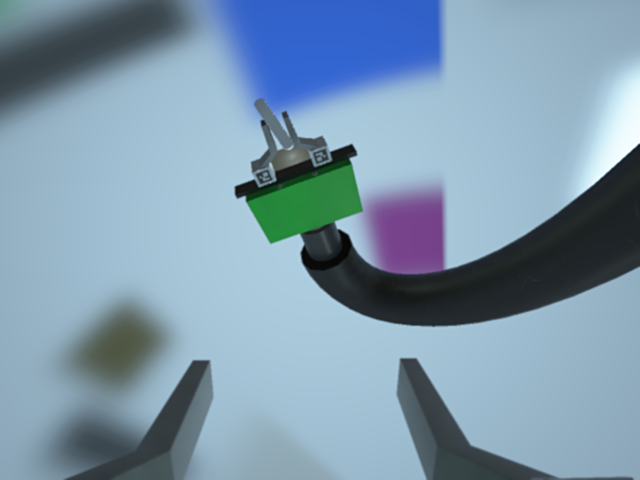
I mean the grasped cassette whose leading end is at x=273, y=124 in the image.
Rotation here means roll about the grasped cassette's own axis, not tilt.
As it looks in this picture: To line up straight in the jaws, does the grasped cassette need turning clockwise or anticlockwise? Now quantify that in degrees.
15 degrees clockwise
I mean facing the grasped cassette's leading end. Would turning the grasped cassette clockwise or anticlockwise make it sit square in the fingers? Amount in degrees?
15 degrees clockwise
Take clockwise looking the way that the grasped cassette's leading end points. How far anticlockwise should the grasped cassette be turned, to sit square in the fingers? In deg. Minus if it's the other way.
15
